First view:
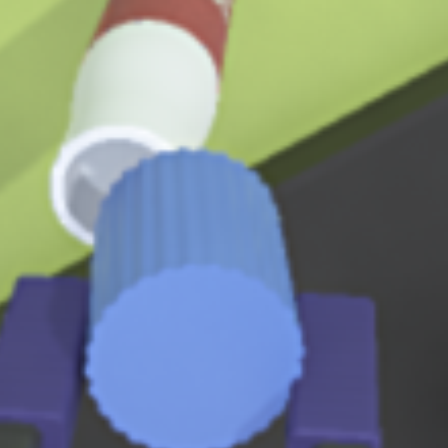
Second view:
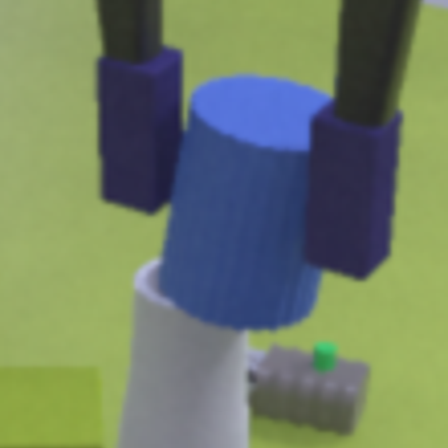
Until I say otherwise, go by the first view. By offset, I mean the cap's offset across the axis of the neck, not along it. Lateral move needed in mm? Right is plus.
-10.0 mm
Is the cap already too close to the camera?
No
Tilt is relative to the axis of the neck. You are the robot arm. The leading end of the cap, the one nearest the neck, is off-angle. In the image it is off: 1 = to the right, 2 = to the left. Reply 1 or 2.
2
